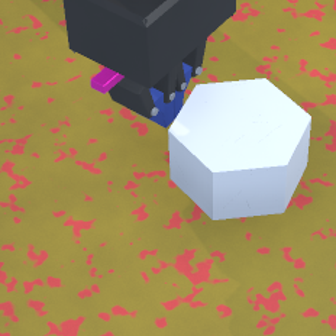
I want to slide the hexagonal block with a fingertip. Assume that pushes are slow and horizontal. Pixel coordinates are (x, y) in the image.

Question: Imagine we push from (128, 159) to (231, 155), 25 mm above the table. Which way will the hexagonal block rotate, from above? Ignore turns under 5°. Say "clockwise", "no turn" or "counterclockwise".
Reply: counterclockwise
